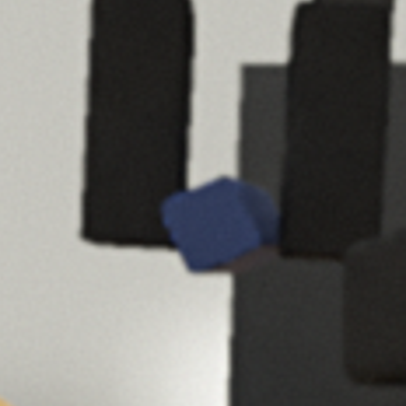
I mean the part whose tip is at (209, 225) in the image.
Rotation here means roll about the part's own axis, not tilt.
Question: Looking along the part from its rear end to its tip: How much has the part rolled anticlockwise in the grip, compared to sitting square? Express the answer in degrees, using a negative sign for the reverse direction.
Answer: -27

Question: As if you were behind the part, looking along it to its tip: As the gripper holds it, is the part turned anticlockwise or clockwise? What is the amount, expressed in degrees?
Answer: 27° clockwise

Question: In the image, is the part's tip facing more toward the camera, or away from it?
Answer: Toward
